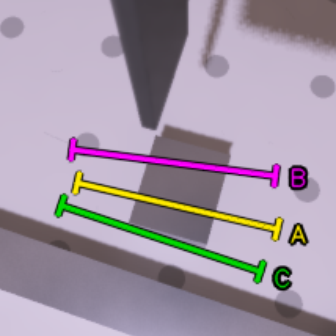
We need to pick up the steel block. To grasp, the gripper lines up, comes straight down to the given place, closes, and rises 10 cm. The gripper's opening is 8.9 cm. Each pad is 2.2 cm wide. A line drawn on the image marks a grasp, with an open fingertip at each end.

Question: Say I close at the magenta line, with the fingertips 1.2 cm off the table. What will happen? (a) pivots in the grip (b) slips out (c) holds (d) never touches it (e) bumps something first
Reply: c
